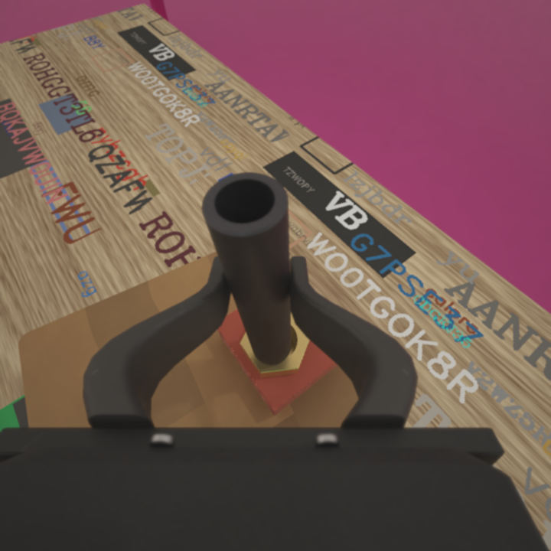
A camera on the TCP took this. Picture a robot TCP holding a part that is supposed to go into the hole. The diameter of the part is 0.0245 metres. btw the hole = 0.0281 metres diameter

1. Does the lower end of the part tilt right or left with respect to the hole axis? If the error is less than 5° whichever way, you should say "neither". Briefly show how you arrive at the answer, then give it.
Lower end at (271, 345)
50 mm back along its center line: (265, 311)
If it were straight, that would be at (270, 313)
The difference has a component of 5.1 px left
At about 2.06 px/mm, that's 5.1 / 2.06 = 2.5 mm
Its top leans asin(2.5 / 50) = 3° that way, so its lower end points right
Final answer: neither
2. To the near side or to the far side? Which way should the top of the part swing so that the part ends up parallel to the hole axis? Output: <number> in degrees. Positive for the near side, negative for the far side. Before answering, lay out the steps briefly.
If it were straight, the part would be seen about 17° from end-on
It's seen about 19° from end-on
Its top leans 19 - 17 = 2° to the far side, so its lower end points to the near side
Final answer: 2
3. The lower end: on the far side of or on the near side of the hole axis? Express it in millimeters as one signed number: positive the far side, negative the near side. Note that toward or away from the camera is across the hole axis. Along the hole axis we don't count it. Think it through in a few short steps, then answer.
Lower end at (271, 345), hole at (275, 339)
Gap along the axis ≈ 3.3 mm
Pushed straight in, it lands at (271, 346)
Its miss has a component of 7.6 px to the near side
Scale that way ≈ 1.53 px/mm
Offset = 7.6 / 1.53 = 5.0 mm
Final answer: -5.0
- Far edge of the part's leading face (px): (271, 326)
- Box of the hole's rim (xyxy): [253, 318, 297, 361]
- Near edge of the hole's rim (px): (276, 361)
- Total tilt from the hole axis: 3°
